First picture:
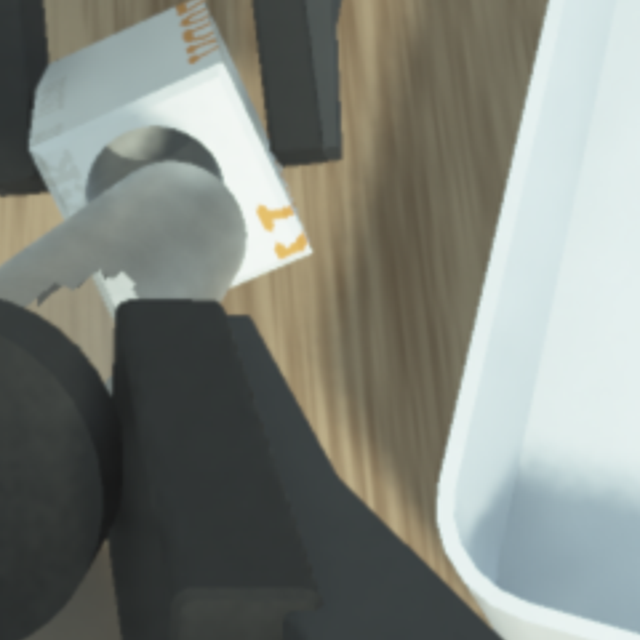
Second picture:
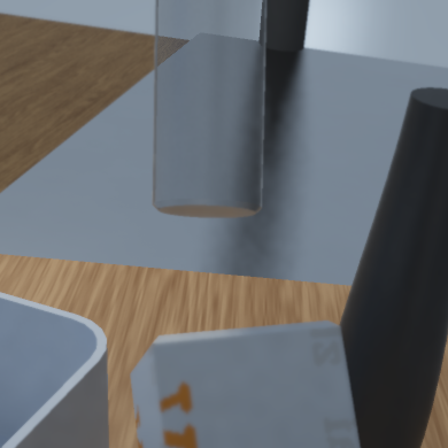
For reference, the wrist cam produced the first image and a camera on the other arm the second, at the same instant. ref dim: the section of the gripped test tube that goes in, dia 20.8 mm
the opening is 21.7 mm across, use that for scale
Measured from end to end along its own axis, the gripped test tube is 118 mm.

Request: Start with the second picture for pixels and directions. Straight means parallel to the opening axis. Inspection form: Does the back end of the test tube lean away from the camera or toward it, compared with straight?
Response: The back end leans 12° toward the camera.
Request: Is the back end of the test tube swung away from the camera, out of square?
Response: No
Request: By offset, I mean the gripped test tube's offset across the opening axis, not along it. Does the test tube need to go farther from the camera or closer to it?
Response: Farther from the camera, by 1.8 mm.
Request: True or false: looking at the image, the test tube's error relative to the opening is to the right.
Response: False
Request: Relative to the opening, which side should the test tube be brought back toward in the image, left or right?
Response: Right
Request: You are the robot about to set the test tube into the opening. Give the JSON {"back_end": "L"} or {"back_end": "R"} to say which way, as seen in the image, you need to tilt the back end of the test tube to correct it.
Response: {"back_end": "L"}
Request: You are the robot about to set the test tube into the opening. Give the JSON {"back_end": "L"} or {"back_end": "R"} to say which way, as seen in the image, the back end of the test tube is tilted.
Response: {"back_end": "R"}
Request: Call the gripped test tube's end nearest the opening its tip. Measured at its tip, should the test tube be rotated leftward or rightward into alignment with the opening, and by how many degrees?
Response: Rightward, 9°
